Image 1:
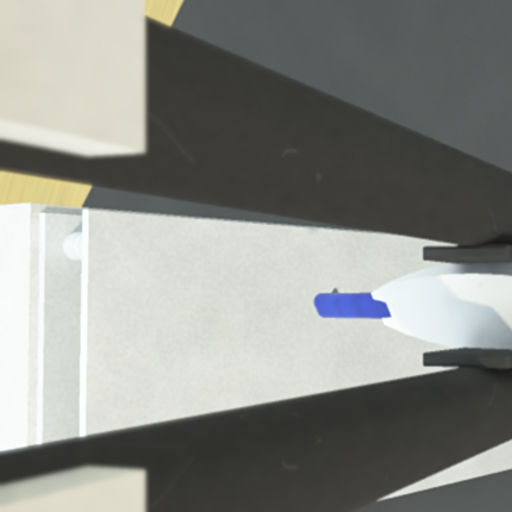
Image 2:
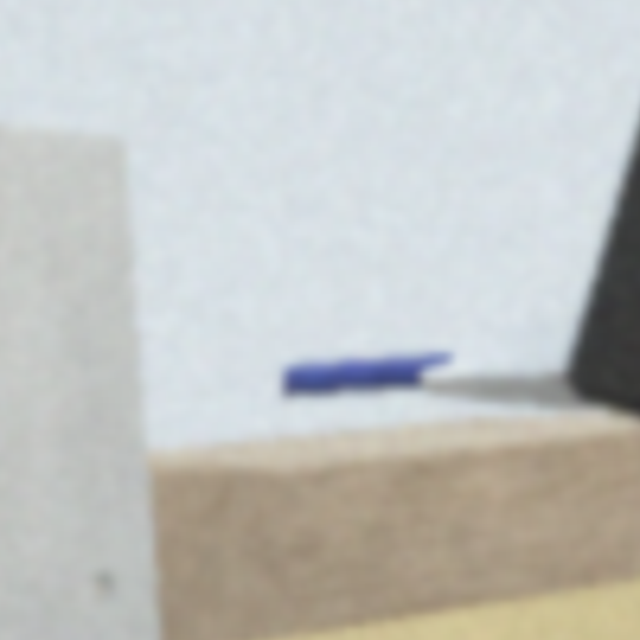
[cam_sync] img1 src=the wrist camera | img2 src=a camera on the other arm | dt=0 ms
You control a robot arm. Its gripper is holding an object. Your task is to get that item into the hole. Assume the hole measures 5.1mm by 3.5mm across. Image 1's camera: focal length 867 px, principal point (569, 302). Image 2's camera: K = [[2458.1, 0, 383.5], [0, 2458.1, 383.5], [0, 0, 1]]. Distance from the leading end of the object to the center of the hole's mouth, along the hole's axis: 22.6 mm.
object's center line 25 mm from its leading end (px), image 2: (517, 364)
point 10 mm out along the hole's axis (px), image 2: (190, 586)
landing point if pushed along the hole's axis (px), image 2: (90, 392)
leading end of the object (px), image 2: (286, 381)
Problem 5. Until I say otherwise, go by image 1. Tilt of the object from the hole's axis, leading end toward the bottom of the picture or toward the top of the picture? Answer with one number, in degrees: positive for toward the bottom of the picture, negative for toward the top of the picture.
2
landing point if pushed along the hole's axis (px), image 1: (244, 301)
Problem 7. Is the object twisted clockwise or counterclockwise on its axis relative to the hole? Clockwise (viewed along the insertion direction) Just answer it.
counterclockwise
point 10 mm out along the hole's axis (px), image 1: (370, 300)
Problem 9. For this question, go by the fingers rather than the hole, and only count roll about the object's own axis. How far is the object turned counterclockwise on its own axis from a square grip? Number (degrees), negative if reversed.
28
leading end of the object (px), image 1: (322, 305)
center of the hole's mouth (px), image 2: (105, 588)
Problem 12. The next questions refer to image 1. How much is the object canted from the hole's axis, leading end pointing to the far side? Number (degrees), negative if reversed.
1
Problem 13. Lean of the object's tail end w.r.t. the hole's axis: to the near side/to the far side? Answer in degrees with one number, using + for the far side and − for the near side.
-1
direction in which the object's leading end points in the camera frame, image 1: [-0.80, 0.00, 0.60]
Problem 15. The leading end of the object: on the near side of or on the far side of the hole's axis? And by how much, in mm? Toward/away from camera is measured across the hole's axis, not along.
near side, 21.4 mm
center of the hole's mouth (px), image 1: (337, 299)
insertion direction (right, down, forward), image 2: [-0.95, 0.05, 0.30]
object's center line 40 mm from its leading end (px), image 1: (496, 306)
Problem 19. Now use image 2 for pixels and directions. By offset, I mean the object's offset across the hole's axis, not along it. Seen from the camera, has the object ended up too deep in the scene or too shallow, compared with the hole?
Too shallow
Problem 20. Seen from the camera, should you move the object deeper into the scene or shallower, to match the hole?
Deeper
